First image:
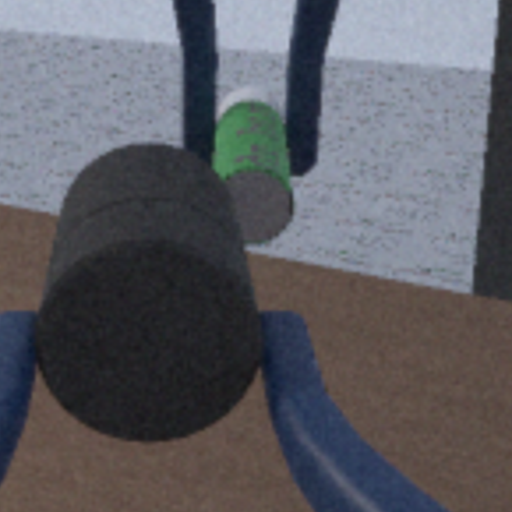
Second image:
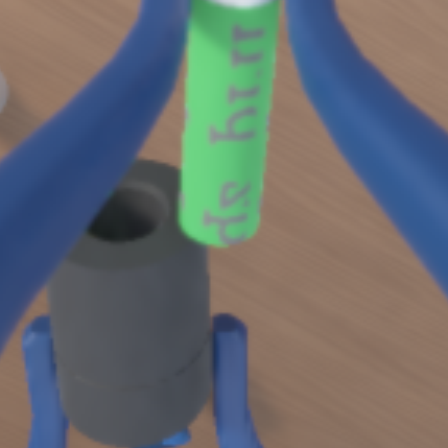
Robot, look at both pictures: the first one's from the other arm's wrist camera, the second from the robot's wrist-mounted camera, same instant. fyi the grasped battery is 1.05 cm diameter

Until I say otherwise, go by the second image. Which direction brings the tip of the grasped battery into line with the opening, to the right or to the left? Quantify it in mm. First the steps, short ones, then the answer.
Tip at (219, 220), opening at (123, 210)
Gap along the axis ≈ 0.5 mm
Pushed straight in, it lands at (219, 223)
Its miss has a component of 95.5 px to the right
Scale that way ≈ 7.52 px/mm
Offset = 95.5 / 7.52 = 12.7 mm
Answer: Left, 12.7 mm
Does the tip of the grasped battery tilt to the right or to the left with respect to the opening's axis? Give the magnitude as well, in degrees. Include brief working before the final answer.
Tip at (219, 220)
30 mm back along its center line: (234, 21)
If it were straight, that would be at (215, 21)
The difference has a component of 19.2 px to the right
At about 8.45 px/mm, that's 19.2 / 8.45 = 2.3 mm
Its back end leans asin(2.3 / 30) = 4° that way, so its tip points to the left
Answer: Left, 4 deg
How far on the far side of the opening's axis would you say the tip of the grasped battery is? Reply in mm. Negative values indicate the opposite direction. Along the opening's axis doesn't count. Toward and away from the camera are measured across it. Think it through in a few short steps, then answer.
The second image: tip at (219, 220), opening at (123, 210)
The first image: tip at (252, 207), opening at (148, 230)
Let g be the gap along the axis, d the offset away from the second image's camera, and s the offset to the right in the second image
s ≈ 12.7 mm
In the second image it looks -2.6 mm out along the axis: 0.77 g + 0.64 d - 0.04 s = -2.6
In the first image it looks 2.8 mm out along the axis: 0.35 g - 0.93 d - 0.08 s = 2.8
Solving: g = 0.5 mm, d = -3.9 mm
Answer: -3.9
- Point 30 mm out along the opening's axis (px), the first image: (148, 160)
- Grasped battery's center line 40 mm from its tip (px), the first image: (249, 125)
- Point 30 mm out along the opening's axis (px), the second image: (108, 14)
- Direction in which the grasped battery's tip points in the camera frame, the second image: [-0.07, 0.89, 0.44]
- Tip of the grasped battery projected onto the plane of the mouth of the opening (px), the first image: (252, 208)
